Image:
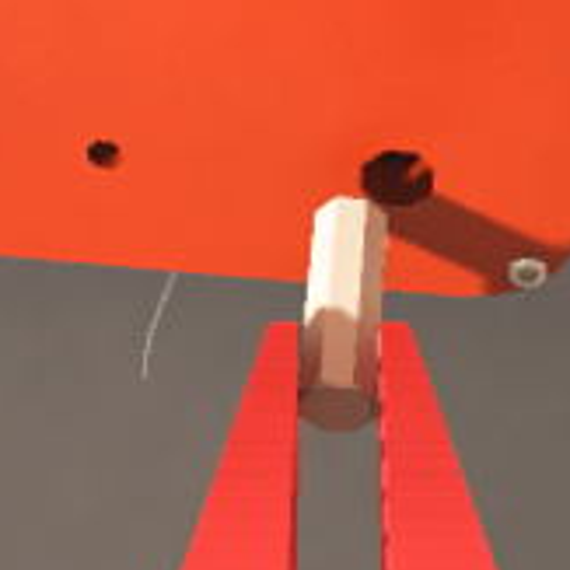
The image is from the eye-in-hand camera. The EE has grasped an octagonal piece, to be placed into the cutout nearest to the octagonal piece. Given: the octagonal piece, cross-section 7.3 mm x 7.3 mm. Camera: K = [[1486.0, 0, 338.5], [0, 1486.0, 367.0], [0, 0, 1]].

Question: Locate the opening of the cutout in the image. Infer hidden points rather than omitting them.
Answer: (398, 181)

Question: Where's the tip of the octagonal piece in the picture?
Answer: (351, 222)

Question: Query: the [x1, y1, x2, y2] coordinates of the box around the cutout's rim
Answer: [361, 152, 434, 209]

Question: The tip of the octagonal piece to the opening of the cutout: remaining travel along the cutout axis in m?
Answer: 0.0053 m

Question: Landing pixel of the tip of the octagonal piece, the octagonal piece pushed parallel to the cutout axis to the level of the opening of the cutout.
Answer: (354, 188)

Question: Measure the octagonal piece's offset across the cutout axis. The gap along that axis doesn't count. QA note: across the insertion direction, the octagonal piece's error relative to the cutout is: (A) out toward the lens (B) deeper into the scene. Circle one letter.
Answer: B

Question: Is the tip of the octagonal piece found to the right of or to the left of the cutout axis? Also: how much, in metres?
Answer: left, 0.0046 m

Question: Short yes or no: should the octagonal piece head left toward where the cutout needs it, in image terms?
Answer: No
